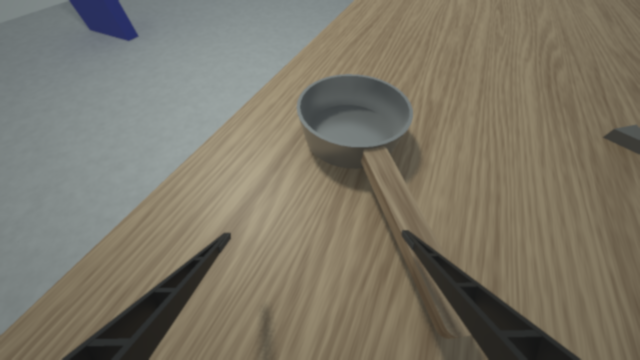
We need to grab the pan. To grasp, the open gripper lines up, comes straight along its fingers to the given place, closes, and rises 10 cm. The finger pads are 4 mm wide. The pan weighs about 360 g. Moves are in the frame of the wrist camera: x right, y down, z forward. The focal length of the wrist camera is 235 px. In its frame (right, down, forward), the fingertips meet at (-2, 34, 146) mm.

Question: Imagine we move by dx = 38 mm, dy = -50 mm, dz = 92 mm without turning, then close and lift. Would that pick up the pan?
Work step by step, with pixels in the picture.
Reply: Open fingertips: (303, 164) and (407, 163)
Their height above the table: 7 mm
Way in: clear.
The fingers overlap it by 46 mm from their tips.
Width at the pads: 32 mm
Once gripped, the pads press on it head-on.
Weight: about 360 g
Center of mass: (355, 132)
The pads can hold that.
Answer: Yes.
